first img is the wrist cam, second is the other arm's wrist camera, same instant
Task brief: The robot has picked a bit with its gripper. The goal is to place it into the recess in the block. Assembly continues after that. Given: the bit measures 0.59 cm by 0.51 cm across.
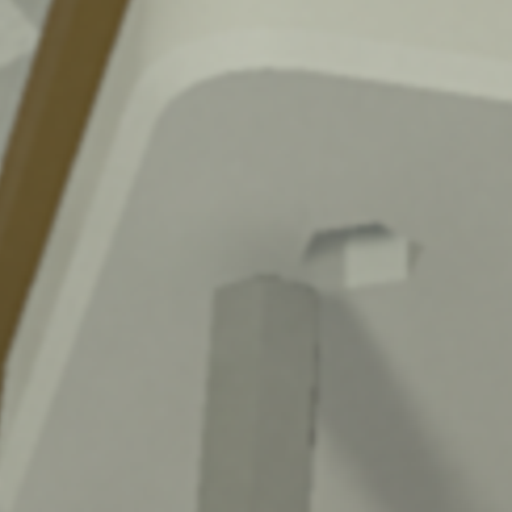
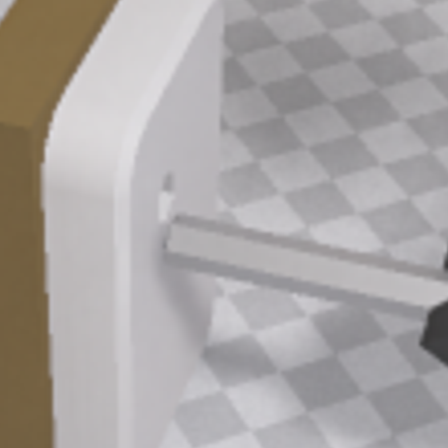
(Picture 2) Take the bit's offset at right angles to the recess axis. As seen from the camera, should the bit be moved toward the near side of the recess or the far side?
far
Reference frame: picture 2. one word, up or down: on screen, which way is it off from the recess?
down
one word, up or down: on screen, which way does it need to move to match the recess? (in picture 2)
up
